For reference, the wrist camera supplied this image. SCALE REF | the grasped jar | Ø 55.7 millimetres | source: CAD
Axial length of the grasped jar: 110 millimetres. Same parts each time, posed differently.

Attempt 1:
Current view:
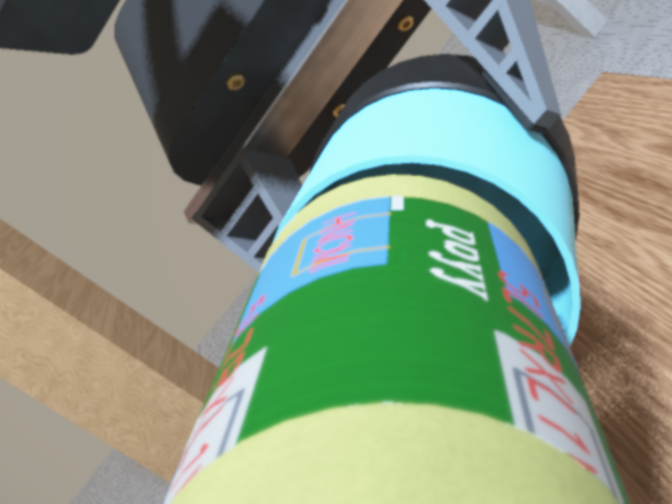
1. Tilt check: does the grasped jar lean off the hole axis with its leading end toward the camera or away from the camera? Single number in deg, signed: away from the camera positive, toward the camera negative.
10
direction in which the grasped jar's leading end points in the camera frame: [0.01, -0.29, 0.96]

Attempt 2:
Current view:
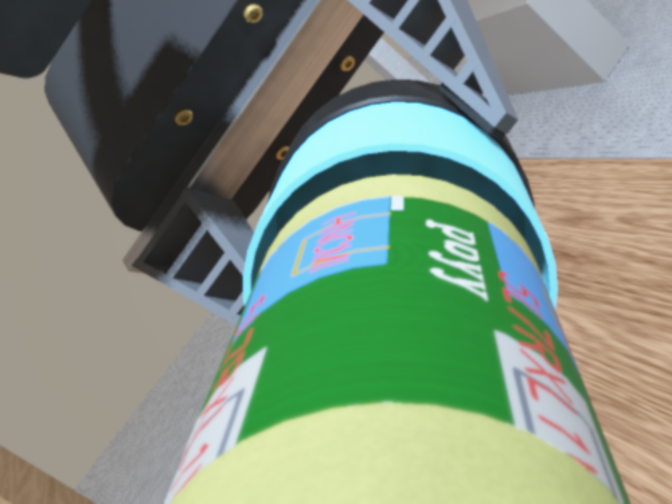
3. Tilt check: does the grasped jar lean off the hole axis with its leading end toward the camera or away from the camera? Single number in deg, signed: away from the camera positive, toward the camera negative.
0
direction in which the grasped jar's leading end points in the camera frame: [0.01, -0.29, 0.96]

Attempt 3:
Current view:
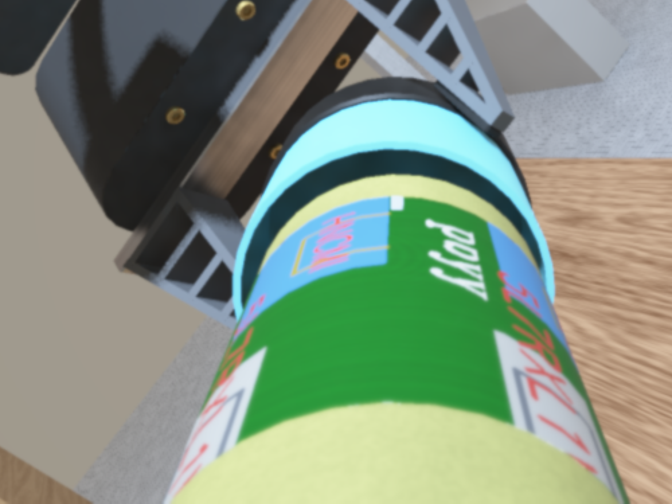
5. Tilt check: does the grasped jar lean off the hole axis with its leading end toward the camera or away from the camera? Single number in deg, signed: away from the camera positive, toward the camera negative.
0
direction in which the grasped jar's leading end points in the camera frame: [0.01, -0.29, 0.96]

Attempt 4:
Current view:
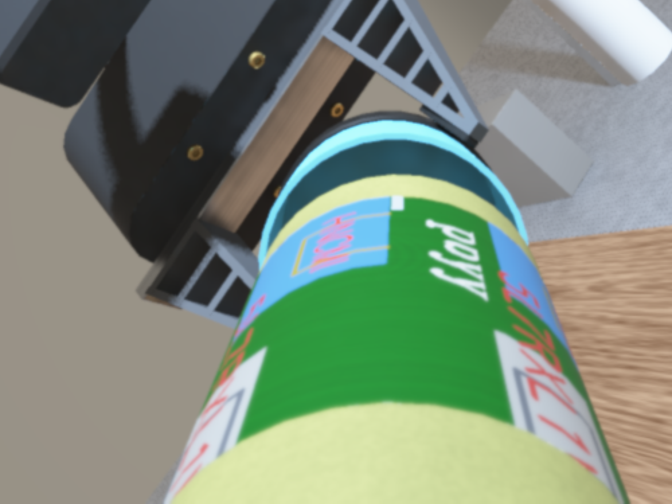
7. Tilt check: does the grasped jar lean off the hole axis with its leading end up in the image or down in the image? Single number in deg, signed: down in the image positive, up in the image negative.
-9
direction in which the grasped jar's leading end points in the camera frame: [0.01, -0.29, 0.96]

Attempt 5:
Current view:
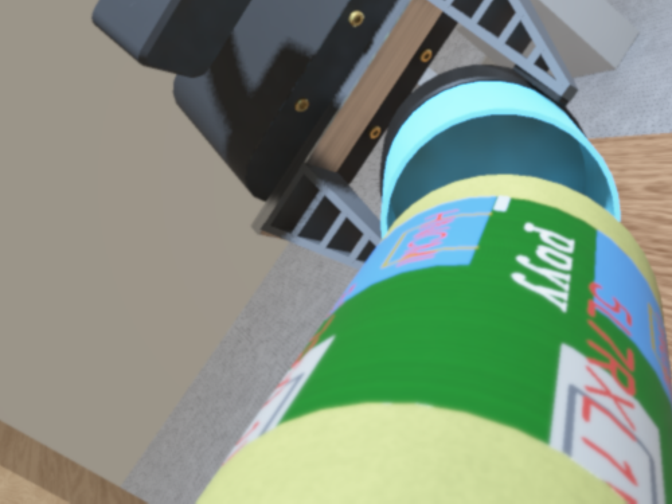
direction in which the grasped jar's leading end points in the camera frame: [0.24, -0.29, 0.93]

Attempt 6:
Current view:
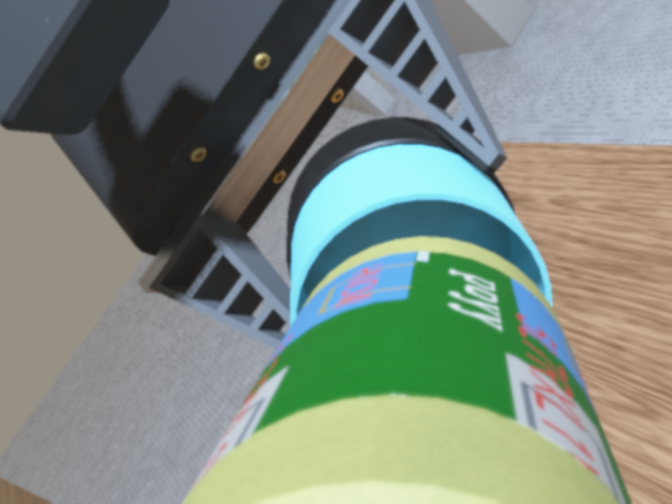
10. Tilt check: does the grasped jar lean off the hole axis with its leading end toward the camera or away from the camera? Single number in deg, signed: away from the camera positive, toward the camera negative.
13
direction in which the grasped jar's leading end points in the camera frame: [0.07, -0.14, 0.99]

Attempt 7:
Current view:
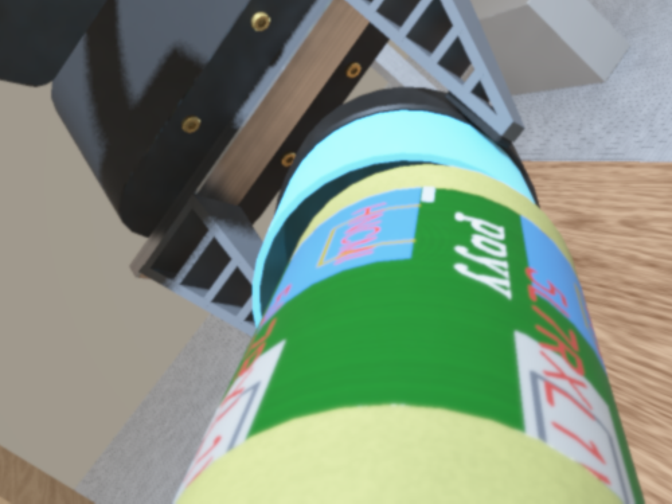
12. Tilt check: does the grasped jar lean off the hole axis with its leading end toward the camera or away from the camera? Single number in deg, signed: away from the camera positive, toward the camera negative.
-1
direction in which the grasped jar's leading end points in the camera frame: [0.08, -0.32, 0.95]

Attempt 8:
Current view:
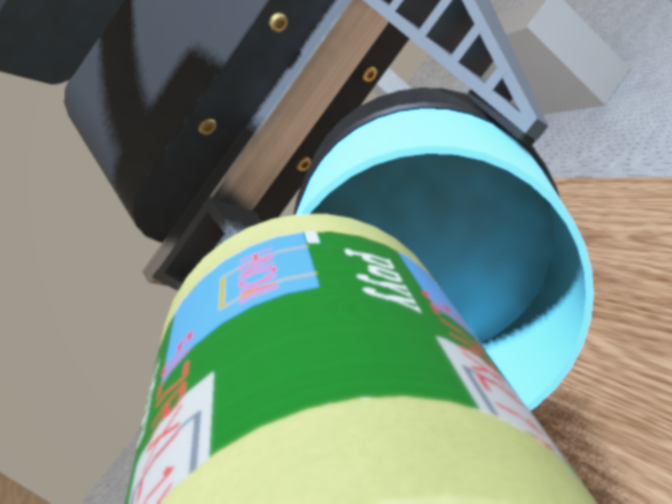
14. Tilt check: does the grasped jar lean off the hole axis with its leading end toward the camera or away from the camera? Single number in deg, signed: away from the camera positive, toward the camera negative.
5
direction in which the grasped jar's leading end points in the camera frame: [-0.18, -0.20, 0.96]
